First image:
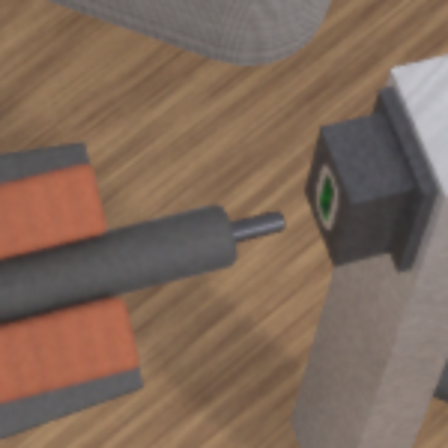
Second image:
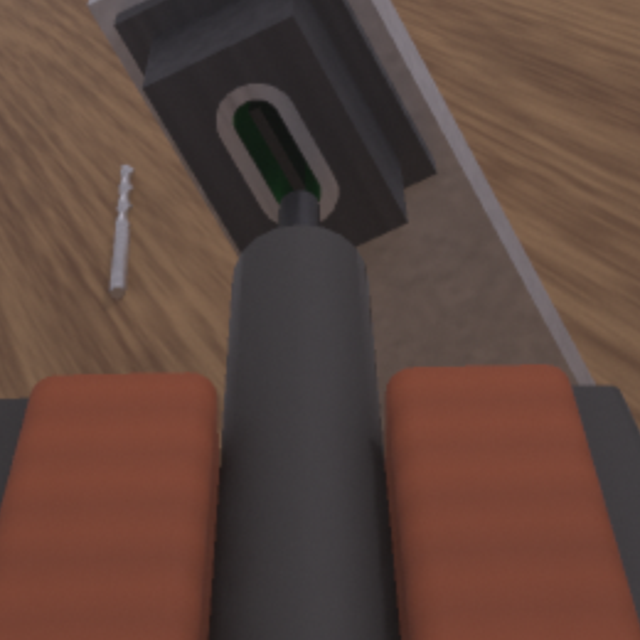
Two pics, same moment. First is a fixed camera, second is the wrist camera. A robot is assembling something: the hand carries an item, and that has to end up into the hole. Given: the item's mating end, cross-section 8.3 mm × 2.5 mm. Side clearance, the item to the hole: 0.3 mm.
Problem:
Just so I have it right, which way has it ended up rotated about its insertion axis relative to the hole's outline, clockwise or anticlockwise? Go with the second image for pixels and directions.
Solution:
Clockwise
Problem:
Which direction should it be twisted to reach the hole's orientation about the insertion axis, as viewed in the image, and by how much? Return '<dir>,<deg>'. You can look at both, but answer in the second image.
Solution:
counterclockwise,26.6
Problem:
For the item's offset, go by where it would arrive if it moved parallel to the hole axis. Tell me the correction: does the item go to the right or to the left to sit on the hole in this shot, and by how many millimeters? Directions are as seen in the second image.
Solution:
To the left, 1 millimeter
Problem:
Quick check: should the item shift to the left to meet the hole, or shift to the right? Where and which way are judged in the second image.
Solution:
It should shift to the left.
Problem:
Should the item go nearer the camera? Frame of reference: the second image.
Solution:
Yes
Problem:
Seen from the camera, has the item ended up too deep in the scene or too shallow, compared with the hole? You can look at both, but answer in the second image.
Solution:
Too deep
